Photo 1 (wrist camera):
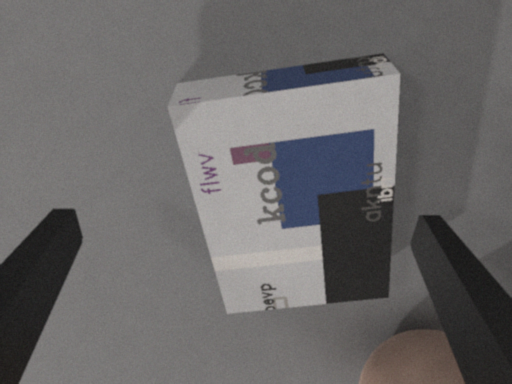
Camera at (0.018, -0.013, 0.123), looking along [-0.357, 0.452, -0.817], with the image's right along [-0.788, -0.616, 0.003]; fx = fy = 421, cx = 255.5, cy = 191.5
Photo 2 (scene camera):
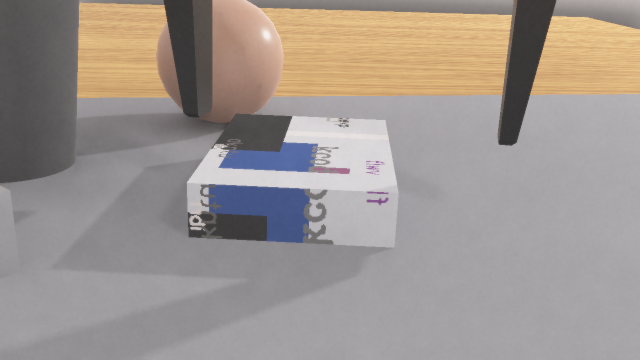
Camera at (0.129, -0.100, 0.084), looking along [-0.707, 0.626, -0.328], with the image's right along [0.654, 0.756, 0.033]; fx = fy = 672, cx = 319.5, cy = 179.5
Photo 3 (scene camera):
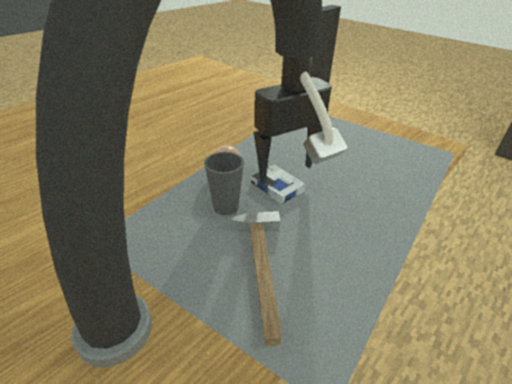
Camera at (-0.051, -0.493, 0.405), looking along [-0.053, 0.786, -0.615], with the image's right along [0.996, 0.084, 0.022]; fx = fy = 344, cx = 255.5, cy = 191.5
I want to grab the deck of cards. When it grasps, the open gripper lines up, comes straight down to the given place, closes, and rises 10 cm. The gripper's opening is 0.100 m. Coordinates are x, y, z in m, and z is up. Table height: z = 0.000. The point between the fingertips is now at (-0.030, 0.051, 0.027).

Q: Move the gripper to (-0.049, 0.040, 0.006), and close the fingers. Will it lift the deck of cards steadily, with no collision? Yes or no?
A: Yes

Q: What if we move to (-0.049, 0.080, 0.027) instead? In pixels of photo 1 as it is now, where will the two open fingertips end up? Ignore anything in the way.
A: (95, 301) and (385, 305)
